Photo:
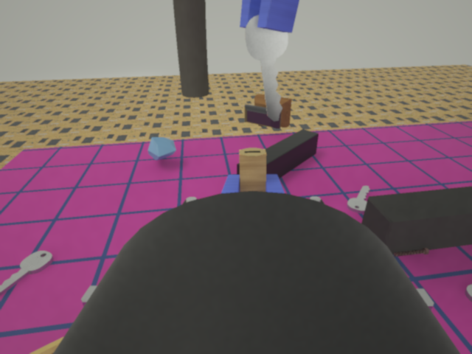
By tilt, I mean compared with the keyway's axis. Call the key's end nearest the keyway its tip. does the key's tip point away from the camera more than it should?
yes
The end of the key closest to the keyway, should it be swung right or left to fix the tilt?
It should be swung left.
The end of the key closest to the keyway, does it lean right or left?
It leans right.
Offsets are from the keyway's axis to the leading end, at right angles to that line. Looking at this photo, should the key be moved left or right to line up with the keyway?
It should be moved left.
